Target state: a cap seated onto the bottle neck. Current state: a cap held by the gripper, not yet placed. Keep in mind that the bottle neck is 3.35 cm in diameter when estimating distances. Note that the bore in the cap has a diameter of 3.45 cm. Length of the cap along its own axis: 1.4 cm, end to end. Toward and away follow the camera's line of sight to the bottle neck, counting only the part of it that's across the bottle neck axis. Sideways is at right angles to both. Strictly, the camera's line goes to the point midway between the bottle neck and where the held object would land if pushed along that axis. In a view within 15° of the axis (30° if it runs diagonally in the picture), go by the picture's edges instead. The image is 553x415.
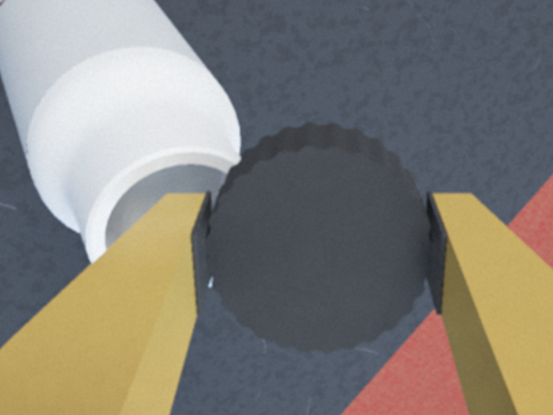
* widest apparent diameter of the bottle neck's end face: 177 px
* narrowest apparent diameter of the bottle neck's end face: 139 px
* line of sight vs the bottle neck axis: 37.9°
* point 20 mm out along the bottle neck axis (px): (214, 295)
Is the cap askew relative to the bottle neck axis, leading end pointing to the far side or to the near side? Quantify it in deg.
22.7° to the far side
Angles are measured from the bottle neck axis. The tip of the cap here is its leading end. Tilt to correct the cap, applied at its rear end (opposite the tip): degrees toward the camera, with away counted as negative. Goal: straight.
-22.7°
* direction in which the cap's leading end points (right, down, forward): [0.00, -0.42, 0.91]
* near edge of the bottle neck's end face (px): (134, 168)
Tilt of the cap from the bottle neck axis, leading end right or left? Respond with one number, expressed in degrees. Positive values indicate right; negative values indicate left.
+16.3
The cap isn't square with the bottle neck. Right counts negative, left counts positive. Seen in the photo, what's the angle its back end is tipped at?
16.3°
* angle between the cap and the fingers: 0.0°
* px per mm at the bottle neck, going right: 5.5
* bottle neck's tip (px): (179, 229)
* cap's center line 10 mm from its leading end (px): (319, 246)
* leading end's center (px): (319, 223)
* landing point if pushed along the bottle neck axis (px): (297, 195)
